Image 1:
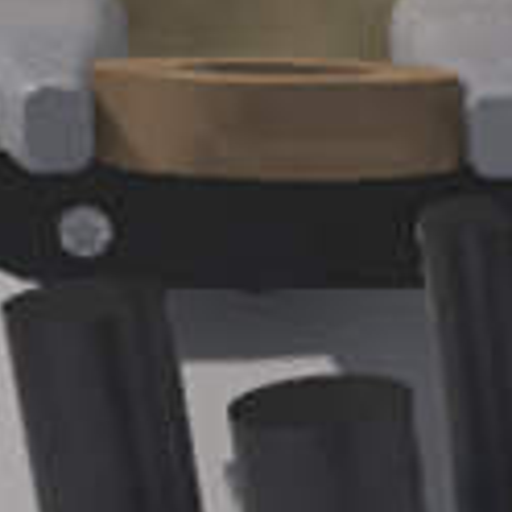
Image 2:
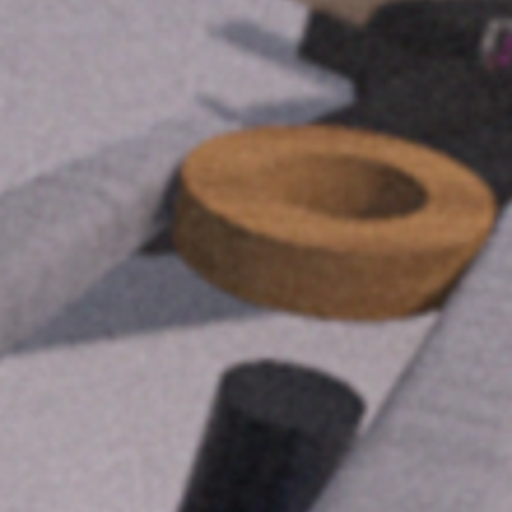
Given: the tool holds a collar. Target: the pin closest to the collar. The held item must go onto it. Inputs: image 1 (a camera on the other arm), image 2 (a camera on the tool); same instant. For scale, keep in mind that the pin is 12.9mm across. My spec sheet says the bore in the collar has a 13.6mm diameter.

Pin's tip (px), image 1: [320, 400]
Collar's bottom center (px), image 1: [282, 161]
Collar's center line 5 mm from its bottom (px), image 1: [279, 88]
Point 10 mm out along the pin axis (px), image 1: [301, 262]
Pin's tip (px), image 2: [294, 394]
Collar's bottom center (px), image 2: [332, 252]
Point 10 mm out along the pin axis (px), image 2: [327, 294]
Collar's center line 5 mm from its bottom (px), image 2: [342, 198]
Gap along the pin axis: 16 mm
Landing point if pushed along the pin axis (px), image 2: [277, 418]
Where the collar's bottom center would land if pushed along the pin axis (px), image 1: [312, 380]
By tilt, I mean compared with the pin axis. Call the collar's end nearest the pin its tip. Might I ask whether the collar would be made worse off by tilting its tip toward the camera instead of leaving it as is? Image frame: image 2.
No
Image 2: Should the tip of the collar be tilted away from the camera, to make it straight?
No
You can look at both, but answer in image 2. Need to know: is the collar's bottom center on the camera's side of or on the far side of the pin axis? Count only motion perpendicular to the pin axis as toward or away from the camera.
Camera's side
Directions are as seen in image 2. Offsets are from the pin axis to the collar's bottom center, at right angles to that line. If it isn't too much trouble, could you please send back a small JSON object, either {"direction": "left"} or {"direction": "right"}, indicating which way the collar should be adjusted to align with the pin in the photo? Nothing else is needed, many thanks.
{"direction": "right"}
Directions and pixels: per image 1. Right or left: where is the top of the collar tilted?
right
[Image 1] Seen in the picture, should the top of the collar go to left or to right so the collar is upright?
left
